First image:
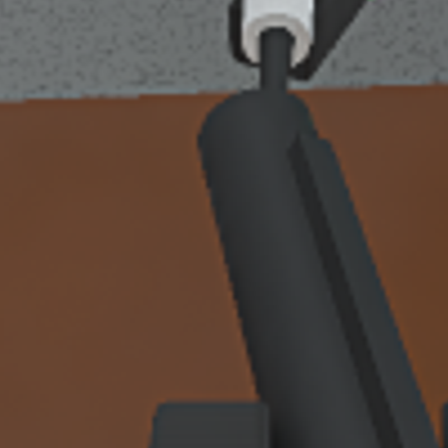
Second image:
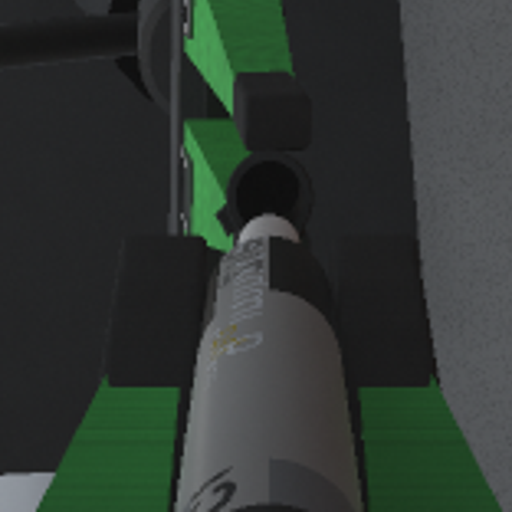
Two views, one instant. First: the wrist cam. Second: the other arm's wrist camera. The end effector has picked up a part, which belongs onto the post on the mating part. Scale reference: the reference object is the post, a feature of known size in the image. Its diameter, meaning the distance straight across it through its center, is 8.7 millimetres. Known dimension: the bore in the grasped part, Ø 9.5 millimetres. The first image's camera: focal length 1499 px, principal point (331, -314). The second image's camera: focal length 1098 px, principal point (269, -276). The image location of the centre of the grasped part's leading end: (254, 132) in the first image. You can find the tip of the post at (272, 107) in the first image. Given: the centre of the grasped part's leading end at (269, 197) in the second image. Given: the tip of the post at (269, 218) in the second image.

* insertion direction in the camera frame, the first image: [0.00, -0.42, 0.91]
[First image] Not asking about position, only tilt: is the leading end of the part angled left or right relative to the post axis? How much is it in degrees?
left, 14°
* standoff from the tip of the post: 3.8 mm
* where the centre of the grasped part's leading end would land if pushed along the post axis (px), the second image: (269, 205)
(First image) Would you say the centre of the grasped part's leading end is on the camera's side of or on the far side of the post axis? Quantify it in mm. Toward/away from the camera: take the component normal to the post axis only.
far side, 0.2 mm
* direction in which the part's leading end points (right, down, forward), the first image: [-0.24, -0.42, 0.88]
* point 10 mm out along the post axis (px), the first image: (269, 174)
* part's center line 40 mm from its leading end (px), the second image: (272, 188)
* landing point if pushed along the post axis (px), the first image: (256, 108)
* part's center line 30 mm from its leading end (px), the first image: (323, 365)
